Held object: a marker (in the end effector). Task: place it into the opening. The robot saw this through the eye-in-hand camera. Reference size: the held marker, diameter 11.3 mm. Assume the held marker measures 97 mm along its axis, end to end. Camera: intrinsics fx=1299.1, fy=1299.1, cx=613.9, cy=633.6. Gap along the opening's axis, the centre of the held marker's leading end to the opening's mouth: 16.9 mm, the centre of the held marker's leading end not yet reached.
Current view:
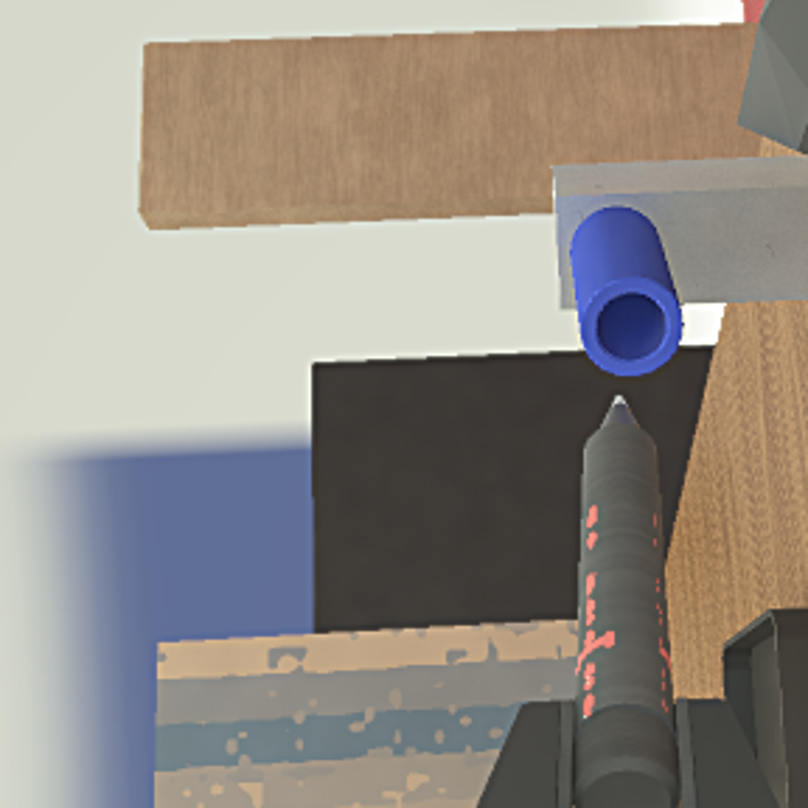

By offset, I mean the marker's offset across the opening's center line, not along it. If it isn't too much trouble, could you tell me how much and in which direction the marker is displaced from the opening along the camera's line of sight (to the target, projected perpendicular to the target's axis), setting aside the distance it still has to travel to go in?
4.5 mm away from the camera
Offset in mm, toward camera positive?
-4.5 mm
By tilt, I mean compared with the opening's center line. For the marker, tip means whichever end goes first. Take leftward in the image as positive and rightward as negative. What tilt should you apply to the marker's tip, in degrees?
4°
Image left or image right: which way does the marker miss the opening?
Image left
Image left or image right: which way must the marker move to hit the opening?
Image right
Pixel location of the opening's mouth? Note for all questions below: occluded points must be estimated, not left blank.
(632, 328)
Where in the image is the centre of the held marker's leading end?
(619, 398)
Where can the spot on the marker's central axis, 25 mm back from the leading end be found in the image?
(620, 471)
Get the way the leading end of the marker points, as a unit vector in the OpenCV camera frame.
[0.00, -0.58, 0.81]
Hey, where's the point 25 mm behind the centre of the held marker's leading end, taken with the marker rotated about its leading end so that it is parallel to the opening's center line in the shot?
(631, 471)
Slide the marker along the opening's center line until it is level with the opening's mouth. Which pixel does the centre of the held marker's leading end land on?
(612, 356)
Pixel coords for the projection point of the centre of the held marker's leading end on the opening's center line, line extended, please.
(640, 369)
